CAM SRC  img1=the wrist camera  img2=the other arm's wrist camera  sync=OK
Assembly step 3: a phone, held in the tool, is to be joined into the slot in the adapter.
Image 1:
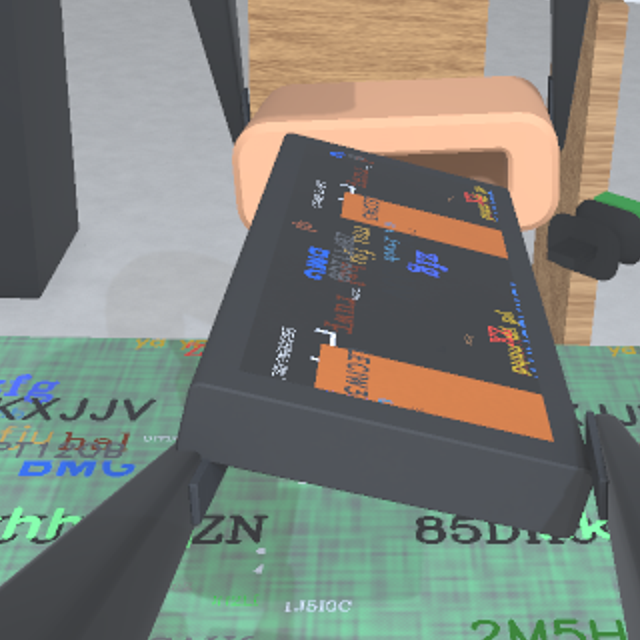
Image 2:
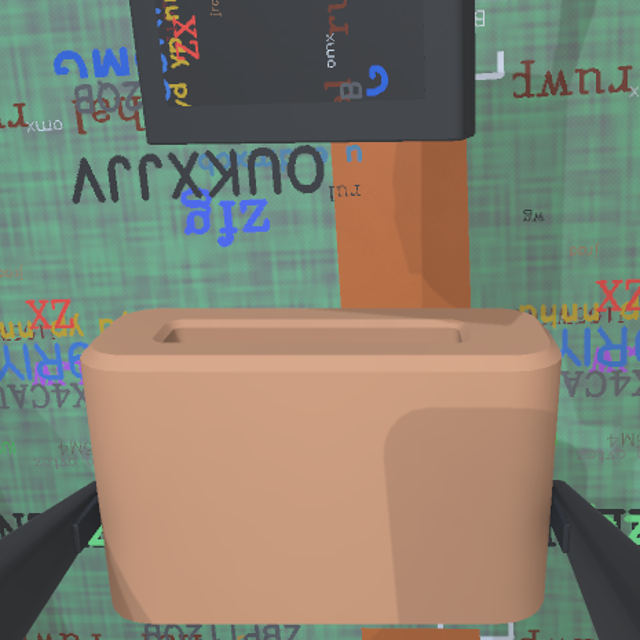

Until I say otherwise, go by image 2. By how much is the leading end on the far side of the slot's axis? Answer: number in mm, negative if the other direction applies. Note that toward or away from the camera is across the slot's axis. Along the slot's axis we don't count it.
-7.4

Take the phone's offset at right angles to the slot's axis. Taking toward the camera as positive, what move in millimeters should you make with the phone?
-7.4 mm

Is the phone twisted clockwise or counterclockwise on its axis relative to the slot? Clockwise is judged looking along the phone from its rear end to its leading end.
Clockwise

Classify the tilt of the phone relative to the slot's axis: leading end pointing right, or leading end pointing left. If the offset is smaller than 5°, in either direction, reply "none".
none

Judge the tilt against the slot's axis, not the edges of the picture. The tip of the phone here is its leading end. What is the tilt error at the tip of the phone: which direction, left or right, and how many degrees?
Right, 2°

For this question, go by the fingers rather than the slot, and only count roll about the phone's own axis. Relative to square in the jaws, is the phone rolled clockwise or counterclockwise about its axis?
Clockwise

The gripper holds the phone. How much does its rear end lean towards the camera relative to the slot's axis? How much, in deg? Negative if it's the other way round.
-1
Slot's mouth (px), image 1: (404, 177)
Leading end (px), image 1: (394, 181)
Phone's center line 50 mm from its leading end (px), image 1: (392, 273)
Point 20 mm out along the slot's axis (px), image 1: (400, 203)
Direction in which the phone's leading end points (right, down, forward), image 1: [-0.06, -0.32, 0.95]
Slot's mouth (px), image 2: (313, 330)
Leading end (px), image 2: (306, 140)
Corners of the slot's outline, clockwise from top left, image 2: (173, 321), (458, 321), (464, 340), (157, 340)
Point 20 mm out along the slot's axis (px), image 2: (309, 201)
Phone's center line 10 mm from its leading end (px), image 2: (300, 62)
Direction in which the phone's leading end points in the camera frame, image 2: [0.04, 0.95, 0.31]
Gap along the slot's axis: 29.4 mm
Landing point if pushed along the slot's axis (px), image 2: (312, 346)
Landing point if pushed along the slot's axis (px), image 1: (399, 145)
